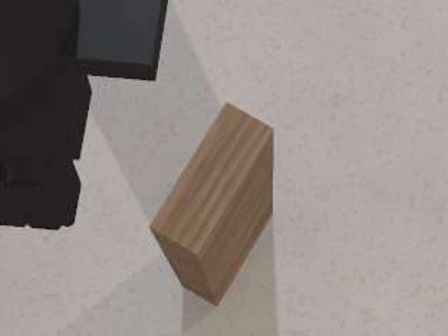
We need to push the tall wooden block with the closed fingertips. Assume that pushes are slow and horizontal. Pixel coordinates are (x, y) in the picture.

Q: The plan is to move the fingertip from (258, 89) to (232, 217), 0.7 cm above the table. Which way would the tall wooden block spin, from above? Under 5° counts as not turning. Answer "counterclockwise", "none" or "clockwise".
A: none
